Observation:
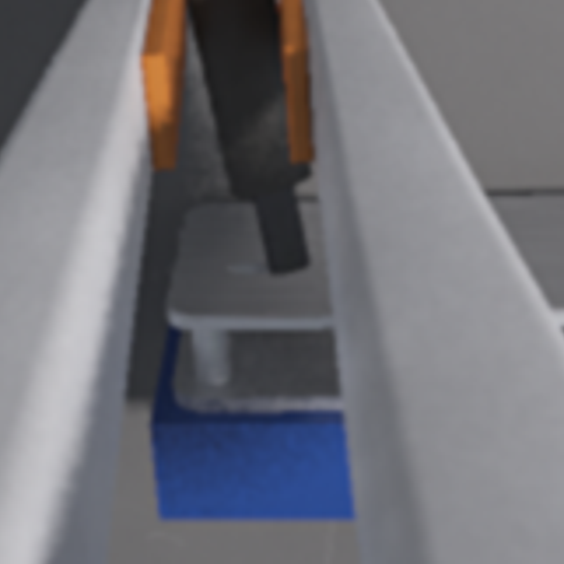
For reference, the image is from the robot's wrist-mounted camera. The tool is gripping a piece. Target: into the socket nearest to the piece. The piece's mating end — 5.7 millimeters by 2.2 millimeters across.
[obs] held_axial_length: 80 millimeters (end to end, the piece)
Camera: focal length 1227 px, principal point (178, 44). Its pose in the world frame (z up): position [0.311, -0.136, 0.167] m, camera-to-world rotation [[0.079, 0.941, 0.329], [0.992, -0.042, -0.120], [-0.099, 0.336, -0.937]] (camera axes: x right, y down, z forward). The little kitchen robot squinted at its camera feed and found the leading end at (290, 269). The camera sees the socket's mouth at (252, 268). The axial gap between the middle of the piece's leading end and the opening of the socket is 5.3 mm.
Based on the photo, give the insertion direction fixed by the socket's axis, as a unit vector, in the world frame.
[1.00, 0.00, 0.00]
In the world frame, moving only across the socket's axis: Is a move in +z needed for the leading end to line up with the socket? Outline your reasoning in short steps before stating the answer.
Move right ≈ -5.2 mm, along [0.00, 1.00, -0.06]
Move away from the camera ≈ 10.1 mm, along [0.00, -0.06, -1.00]
z: -5.2 × -0.06 + 10.1 × -1.0 = -9.8 mm
Answer: No
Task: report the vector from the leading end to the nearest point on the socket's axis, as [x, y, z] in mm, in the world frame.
[0.0, -5.8, -9.8]
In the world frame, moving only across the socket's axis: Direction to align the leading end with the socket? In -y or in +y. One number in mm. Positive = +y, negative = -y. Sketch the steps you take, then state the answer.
Move right ≈ -5.2 mm, along [0.00, 1.00, -0.06]
Move away from the camera ≈ 10.1 mm, along [0.00, -0.06, -1.00]
y: -5.2 × 1.0 + 10.1 × -0.06 = -5.8 mm
Answer: -5.8
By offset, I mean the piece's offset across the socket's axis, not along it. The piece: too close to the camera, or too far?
Too close
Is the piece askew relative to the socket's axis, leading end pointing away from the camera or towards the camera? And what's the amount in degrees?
0°
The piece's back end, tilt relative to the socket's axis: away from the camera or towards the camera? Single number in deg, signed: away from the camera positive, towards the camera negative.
0
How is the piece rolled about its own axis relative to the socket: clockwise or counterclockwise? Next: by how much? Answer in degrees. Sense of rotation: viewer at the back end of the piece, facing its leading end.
Unclear from this view: somewhere between 6° counterclockwise and 44° counterclockwise. A closer look or another angle would help.
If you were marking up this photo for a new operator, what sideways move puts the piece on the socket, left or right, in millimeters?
Left, 5.2 mm
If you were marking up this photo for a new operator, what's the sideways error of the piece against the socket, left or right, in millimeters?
Right, 5.2 mm
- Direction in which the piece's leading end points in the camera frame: [0.22, 0.92, 0.31]
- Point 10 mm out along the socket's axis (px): (247, 204)
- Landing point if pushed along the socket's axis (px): (292, 304)
